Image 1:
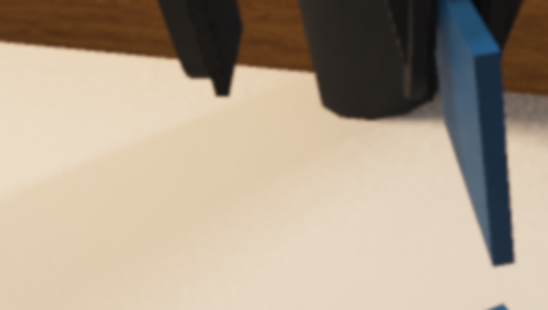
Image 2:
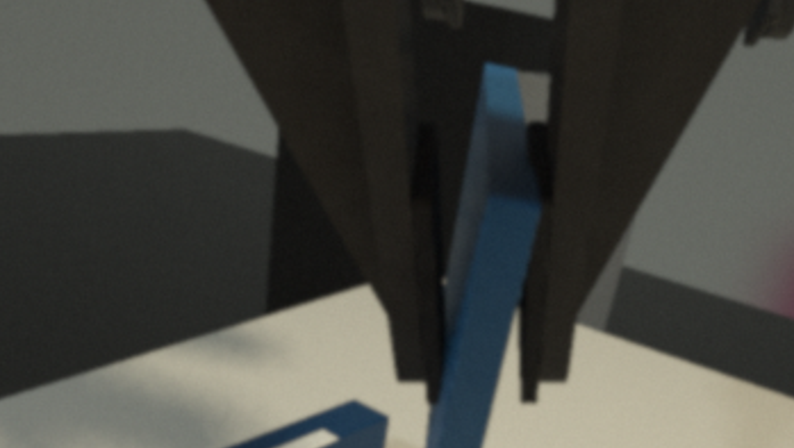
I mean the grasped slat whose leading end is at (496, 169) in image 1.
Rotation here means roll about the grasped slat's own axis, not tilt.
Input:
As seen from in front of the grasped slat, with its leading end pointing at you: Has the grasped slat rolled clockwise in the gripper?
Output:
No
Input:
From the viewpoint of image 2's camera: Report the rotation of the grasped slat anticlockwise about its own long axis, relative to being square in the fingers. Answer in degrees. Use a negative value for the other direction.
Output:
-11.3
